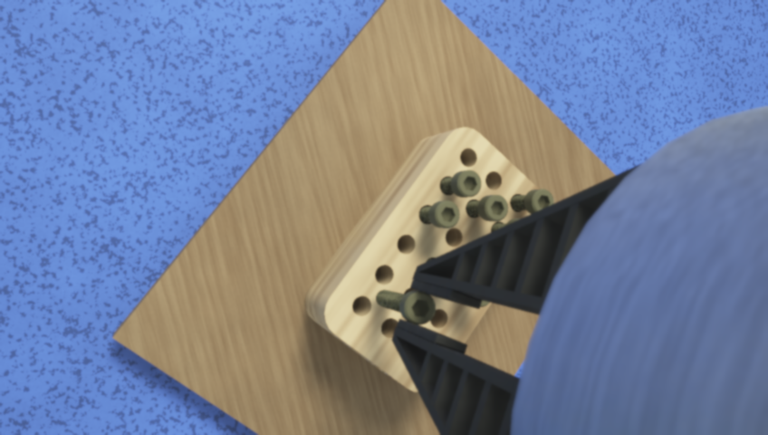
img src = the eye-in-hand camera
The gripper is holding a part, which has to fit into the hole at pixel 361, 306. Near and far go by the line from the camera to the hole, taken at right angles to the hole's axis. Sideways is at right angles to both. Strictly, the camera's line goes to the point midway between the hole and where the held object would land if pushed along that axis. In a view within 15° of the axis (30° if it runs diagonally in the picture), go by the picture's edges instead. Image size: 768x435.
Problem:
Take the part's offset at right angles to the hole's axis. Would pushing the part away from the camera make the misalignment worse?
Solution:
Yes
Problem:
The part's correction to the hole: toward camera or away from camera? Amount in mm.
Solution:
Toward camera, 5.4 mm.
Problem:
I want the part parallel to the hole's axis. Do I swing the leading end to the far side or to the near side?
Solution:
near side
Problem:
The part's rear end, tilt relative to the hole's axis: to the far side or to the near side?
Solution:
near side
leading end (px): (383, 298)
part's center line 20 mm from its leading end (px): (398, 302)
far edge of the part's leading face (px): (391, 301)
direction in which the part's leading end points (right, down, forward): [-0.24, 0.06, 0.97]
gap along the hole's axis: 2.8 mm
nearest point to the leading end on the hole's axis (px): (364, 307)
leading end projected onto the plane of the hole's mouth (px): (380, 297)
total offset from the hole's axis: 7.5 mm
